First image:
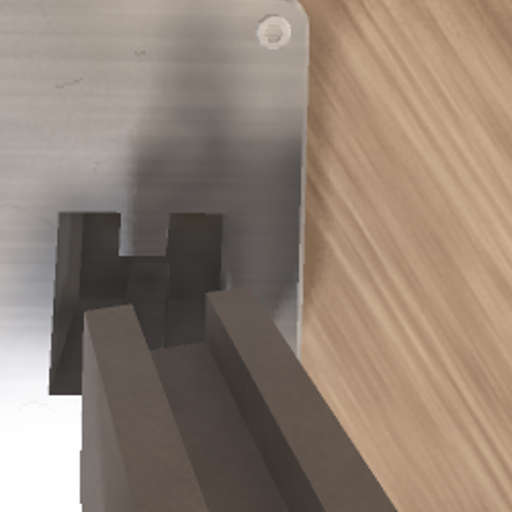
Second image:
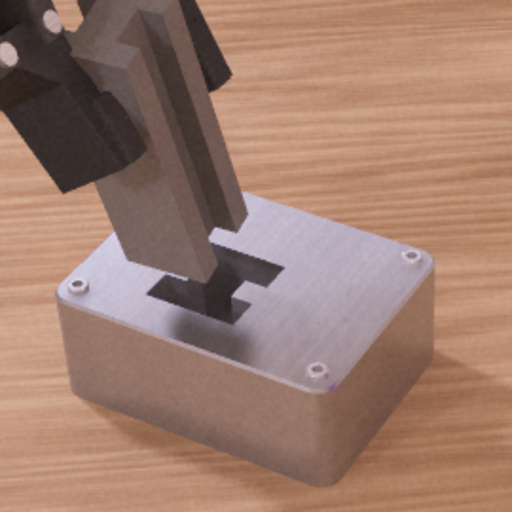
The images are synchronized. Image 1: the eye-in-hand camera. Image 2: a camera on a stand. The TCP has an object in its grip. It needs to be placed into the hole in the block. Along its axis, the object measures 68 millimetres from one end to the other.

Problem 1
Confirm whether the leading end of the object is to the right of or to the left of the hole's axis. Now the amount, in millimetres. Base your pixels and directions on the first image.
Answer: Right, 5 mm
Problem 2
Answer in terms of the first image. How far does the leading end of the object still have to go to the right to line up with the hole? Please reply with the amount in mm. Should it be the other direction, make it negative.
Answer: -5
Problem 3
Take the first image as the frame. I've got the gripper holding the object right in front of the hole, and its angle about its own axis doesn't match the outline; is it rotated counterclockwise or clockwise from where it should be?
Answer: It's rotated 2° counterclockwise from where it should be.
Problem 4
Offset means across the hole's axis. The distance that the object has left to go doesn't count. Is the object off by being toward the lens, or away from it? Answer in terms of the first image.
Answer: Away from the lens, 3 mm.
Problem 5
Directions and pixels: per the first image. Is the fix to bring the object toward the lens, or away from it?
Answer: Toward the lens, 3 mm.
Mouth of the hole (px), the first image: (139, 302)
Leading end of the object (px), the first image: (167, 387)
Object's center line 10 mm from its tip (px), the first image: (186, 437)
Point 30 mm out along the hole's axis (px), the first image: (118, 432)
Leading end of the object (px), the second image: (187, 237)
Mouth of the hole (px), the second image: (215, 280)
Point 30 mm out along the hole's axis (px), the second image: (206, 176)
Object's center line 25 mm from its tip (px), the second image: (160, 164)
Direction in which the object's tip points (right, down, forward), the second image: [0.16, 0.52, 0.84]
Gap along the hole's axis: 15 mm
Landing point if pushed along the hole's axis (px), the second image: (193, 287)
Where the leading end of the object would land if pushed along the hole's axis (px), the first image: (172, 328)
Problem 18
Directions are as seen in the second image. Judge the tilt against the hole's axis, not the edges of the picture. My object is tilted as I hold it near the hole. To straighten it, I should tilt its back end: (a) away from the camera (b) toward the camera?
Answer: a
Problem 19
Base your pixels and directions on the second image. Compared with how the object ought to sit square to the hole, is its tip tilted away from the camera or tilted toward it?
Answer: Away from the camera
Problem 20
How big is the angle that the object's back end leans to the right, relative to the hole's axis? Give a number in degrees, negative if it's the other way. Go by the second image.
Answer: -10
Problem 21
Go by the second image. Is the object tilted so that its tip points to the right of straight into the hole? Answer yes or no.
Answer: yes
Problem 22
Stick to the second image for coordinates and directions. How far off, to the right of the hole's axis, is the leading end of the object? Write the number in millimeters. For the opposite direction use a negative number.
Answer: -6
